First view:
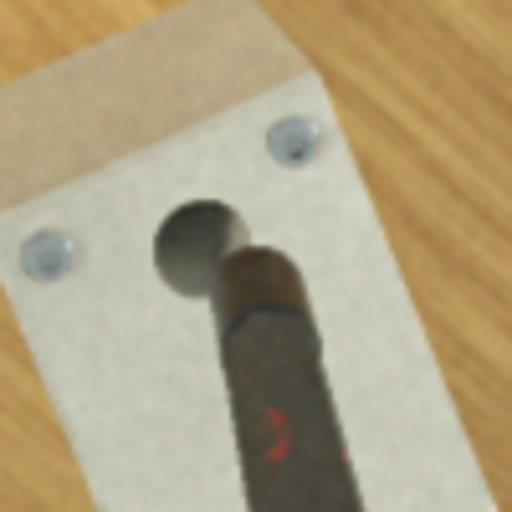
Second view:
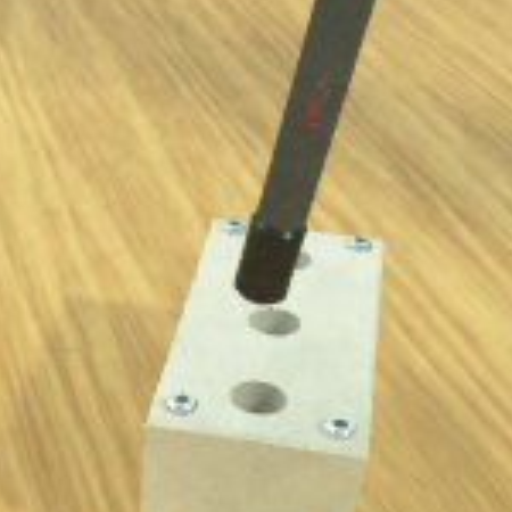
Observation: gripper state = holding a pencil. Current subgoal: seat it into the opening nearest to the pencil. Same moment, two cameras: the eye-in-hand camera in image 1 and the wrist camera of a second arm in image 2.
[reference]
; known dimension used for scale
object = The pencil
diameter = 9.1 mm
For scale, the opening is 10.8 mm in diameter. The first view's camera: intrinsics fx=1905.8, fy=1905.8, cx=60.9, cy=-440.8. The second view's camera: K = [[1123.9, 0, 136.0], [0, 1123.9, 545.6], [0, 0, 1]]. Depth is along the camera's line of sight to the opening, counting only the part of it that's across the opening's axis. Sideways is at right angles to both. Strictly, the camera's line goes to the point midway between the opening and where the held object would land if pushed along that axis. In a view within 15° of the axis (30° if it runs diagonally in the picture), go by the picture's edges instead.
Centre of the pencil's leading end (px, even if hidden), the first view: (256, 288)
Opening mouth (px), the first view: (202, 249)
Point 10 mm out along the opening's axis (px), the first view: (222, 287)
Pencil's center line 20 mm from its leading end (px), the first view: (279, 391)
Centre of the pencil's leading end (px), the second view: (258, 293)
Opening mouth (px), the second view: (258, 397)
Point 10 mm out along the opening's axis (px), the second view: (265, 350)
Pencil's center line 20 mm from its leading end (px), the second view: (291, 183)
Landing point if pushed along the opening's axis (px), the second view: (242, 411)
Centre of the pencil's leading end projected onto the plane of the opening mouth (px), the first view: (203, 196)
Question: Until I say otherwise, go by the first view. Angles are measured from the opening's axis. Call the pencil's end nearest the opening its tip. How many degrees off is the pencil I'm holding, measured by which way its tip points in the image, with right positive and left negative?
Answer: 7.4°
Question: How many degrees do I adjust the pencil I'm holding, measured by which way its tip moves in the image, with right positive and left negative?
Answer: -7.4°
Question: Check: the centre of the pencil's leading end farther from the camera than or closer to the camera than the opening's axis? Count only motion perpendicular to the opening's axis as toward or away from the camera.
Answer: Closer
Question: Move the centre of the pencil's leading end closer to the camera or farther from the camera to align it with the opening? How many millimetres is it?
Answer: 4.9 mm farther
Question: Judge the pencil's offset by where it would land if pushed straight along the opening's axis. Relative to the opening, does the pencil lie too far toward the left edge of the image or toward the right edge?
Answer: It lies too far toward the right edge.
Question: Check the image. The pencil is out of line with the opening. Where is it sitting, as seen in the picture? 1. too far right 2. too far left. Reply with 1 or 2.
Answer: 1
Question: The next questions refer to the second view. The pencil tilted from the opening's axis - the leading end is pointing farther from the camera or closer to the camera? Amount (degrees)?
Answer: 2.4° farther
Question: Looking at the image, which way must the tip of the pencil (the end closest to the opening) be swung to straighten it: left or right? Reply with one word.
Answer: right
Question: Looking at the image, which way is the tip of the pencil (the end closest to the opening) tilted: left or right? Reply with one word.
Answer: left
